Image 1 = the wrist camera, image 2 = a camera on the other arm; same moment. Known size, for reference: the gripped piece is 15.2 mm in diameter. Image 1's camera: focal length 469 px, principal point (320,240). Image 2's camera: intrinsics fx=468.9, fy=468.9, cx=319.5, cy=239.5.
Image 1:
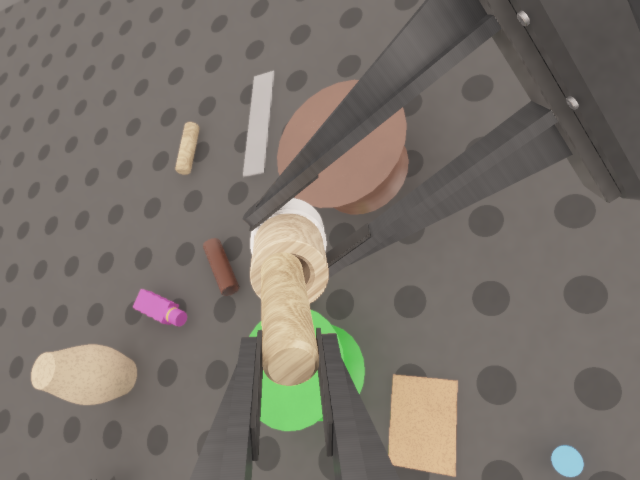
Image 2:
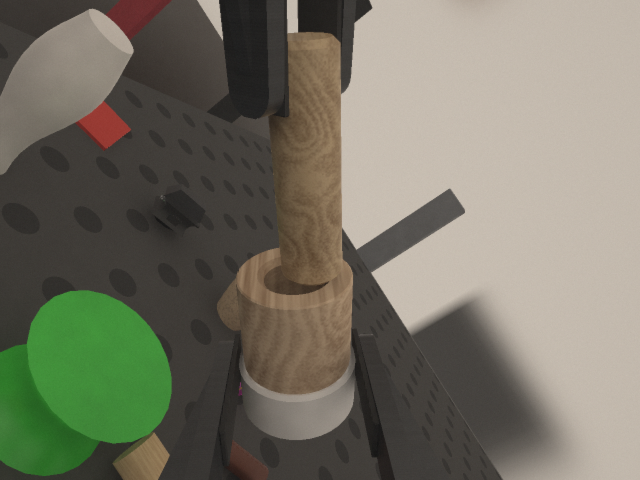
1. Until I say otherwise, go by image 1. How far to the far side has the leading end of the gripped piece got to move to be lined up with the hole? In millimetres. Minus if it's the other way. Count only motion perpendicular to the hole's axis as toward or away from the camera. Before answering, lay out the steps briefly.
Image 1: tip at (281,269), hole at (289,276)
Image 2: tip at (312,271), hole at (294,273)
Let g be the gap along the axis, d the offset away from image 1's camera, and s the offset to the right in image 1
s ≈ -3.0 mm
In image 1 it looks -2.7 mm out along the axis: 0.49 g + 0.87 d + 0.02 s = -2.7
In image 2 it looks 0.4 mm out along the axis: 0.85 g + 0.35 d - 0.4 s = 0.4
Solving: g = 0.4 mm, d = -3.3 mm
Final answer: 3.3
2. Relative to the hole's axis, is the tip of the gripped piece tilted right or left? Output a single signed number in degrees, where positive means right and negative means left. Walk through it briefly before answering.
Tip at (281,269)
50 mm back along its center line: (290,356)
If it were straight, that would be at (281,356)
The difference has a component of 8.8 px right
At about 3.72 px/mm, that's 8.8 / 3.72 = 2.4 mm
Its rear end leans asin(2.4 / 50) = 3° that way, so its tip points left
Final answer: -3
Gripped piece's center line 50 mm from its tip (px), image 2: (302,60)
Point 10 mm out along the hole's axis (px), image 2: (293,238)
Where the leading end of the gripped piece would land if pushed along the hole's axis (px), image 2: (312,272)
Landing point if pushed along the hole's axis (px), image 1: (281,268)
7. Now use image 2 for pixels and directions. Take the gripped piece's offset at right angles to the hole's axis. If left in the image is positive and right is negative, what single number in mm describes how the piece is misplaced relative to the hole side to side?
-4.4 mm
